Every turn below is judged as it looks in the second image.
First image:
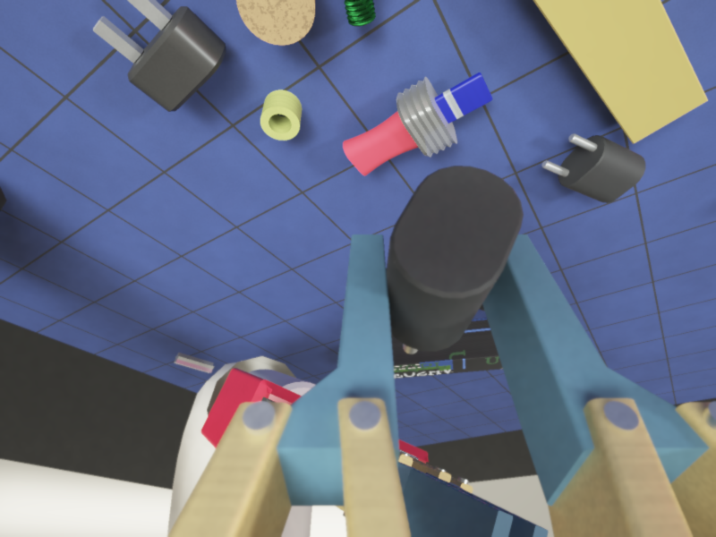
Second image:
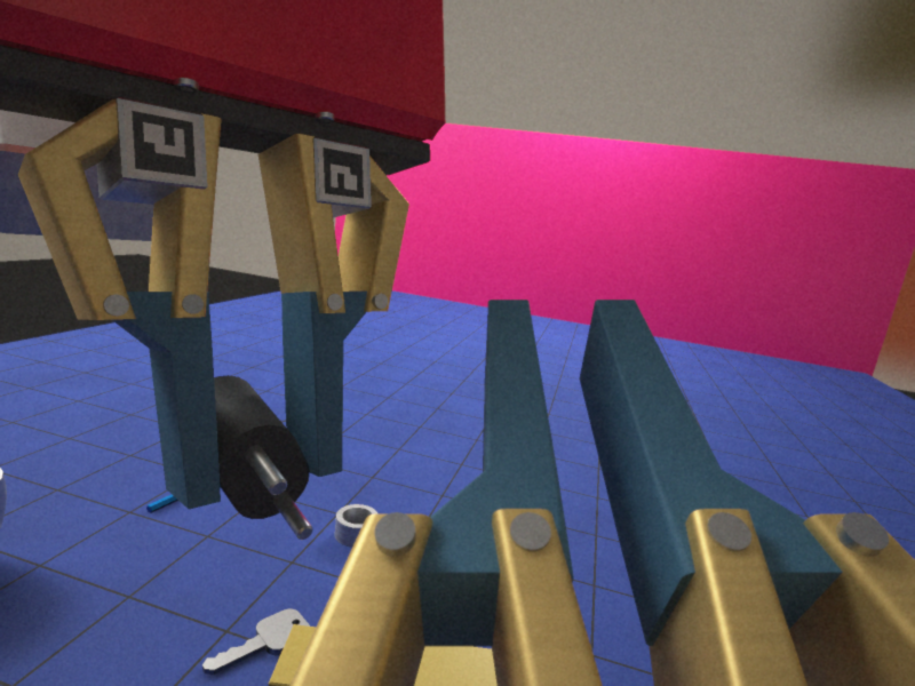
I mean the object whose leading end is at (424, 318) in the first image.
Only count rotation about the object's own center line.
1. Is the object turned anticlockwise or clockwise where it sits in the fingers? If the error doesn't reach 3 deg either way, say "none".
Anticlockwise
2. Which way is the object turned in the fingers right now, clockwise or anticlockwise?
Anticlockwise
